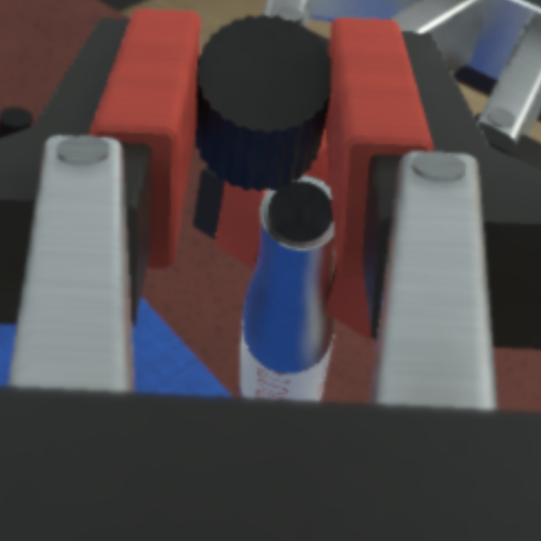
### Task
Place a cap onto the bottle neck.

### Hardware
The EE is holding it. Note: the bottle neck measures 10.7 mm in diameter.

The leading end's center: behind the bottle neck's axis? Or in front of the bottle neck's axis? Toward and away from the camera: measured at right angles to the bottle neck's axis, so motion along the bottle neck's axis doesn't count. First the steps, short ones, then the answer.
Leading end at [258, 133], bottle neck at [300, 211]
Gap along the axis ≈ 17.8 mm
Pushed straight on, it lands at [255, 198]
Its miss has a component of 8.5 px away from the viewer
Scale that way ≈ 7.02 px/mm
Offset = 8.5 / 7.02 = 1.2 mm
=> Behind

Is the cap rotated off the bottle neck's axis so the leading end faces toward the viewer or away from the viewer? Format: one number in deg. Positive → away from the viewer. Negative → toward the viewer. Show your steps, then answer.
If it were straight, the cap would be seen about 29° from end-on
It's seen about 30° from end-on
Its rear end leans 30 - 29 = 1° away from the viewer, so its leading end points toward the viewer
=> -1

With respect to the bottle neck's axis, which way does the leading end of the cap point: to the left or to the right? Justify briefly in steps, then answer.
Leading end at [258, 133]
10 mm back along its center line: [263, 89]
If it were straight, that would be at [259, 90]
The difference has a component of 3.2 px to the right
At about 8.7 px/mm, that's 3.2 / 8.7 = 0.4 mm
Its rear end leans asin(0.4 / 10) = 2° that way, so its leading end points to the left
=> Left
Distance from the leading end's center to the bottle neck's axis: 6.3 mm
